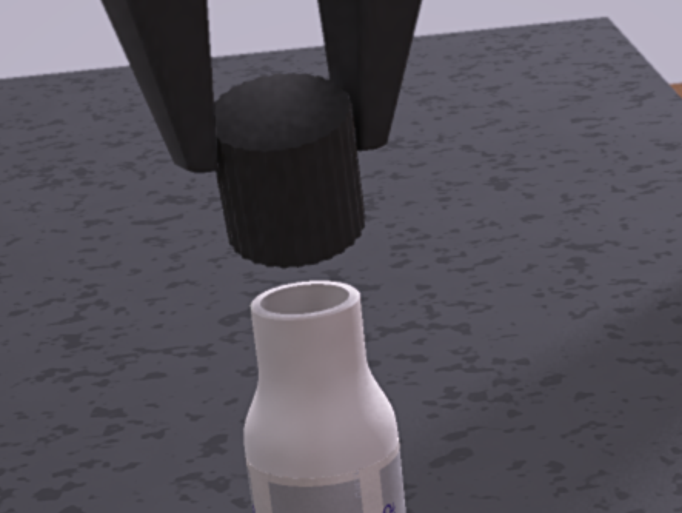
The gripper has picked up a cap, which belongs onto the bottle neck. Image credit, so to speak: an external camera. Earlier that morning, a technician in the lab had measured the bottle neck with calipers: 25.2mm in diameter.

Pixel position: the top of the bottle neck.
(304, 298)
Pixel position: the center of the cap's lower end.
(296, 226)
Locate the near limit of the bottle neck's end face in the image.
(306, 316)
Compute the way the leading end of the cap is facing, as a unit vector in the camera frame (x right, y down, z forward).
[0.10, 0.74, 0.67]
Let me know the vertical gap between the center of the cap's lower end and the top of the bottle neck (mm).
17
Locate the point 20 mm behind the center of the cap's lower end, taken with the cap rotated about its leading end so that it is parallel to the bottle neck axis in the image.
(286, 139)
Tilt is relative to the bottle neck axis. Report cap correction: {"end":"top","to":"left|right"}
{"end":"top","to":"right"}
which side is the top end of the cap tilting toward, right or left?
left
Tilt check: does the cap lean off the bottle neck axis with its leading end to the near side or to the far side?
Far side
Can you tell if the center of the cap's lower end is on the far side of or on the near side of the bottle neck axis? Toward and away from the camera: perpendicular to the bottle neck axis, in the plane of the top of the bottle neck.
Far side
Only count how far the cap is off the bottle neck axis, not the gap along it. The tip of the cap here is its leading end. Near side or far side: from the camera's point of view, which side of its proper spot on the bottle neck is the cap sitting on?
Far side
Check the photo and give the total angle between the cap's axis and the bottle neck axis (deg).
18
